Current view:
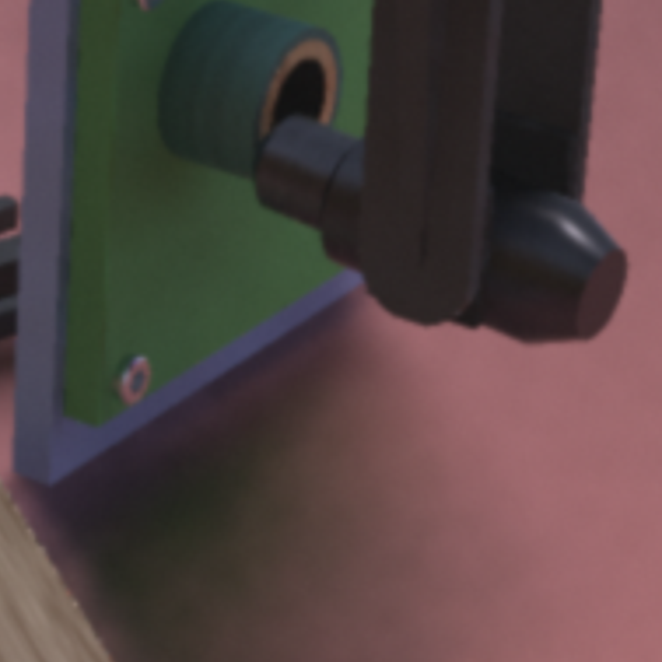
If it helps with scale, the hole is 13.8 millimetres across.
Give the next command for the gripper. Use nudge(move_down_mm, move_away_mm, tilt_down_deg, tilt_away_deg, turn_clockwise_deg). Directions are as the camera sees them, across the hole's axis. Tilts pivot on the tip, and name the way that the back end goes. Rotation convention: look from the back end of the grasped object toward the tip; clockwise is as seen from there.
nudge(-7.1, 6.9, -5, -2, 0)
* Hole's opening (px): [298, 107]
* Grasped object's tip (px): [271, 156]
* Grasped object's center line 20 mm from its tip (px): [401, 210]
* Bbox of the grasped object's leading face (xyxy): [251, 123, 290, 189]
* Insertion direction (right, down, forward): [-0.82, -0.24, 0.52]
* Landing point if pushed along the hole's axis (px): [258, 152]
